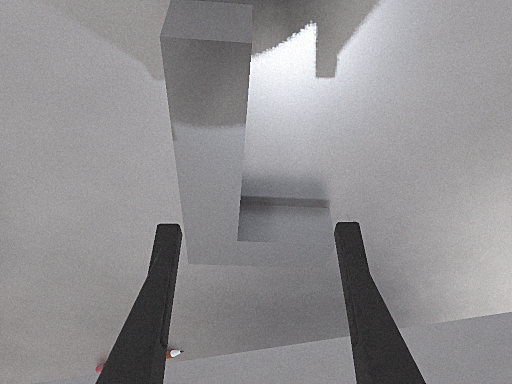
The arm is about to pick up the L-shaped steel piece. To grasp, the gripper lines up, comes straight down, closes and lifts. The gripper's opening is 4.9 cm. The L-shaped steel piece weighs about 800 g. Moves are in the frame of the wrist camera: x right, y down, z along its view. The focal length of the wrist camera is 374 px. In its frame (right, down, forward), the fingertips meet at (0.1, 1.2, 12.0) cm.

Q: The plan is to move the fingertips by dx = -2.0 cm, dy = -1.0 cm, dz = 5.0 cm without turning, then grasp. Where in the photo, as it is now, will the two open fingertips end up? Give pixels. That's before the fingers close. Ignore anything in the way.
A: (158, 195) and (266, 194)

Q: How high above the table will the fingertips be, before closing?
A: 1.4 cm

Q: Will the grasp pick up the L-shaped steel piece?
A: Yes.
